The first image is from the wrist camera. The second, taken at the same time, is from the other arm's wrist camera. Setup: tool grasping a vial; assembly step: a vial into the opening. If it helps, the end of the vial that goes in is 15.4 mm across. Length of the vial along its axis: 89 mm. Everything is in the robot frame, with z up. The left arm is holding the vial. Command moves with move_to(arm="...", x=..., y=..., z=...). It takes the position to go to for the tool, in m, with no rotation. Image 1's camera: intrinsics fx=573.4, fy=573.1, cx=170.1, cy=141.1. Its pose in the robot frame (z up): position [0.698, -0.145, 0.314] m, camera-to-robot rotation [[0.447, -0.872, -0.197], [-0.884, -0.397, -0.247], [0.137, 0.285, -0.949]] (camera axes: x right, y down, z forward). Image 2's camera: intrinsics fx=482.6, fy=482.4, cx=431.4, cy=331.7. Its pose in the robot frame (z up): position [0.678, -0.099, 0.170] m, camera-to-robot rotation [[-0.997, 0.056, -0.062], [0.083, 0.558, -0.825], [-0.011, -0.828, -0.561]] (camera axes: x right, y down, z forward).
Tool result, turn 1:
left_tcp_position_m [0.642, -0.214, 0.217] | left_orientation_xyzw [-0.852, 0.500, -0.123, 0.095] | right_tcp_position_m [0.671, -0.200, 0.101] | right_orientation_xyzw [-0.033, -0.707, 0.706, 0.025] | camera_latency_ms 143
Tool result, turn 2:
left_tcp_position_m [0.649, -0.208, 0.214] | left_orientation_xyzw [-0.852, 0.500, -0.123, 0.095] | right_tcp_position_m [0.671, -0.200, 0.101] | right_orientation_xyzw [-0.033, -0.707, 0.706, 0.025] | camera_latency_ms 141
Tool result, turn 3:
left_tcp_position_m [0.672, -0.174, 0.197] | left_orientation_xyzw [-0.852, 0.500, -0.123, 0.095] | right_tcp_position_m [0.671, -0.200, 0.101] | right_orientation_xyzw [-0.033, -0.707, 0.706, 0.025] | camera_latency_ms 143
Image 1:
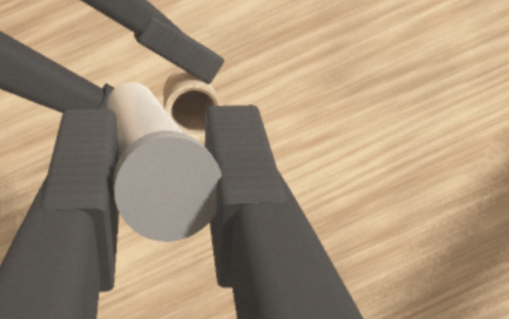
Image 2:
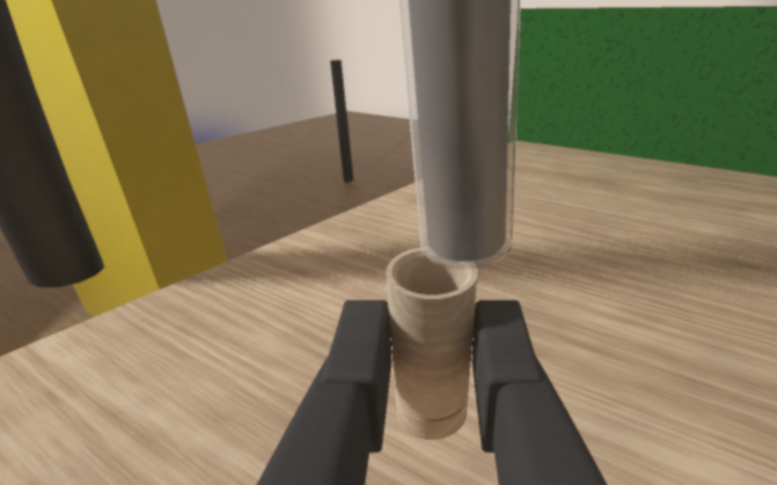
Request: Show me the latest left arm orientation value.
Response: [-0.852, 0.500, -0.123, 0.095]

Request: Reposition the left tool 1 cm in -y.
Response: move_to(arm="left", x=0.672, y=-0.184, z=0.197)

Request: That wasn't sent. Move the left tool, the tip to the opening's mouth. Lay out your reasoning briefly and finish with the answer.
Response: Now at [0.672, -0.174, 0.197]
Move by [0.004, -0.024, -0.016]
x: 0.672 + 0.004 = 0.676
y: -0.174 - 0.024 = -0.198
z: 0.197 - 0.016 = 0.181
Final answer: move_to(arm="left", x=0.676, y=-0.198, z=0.181)
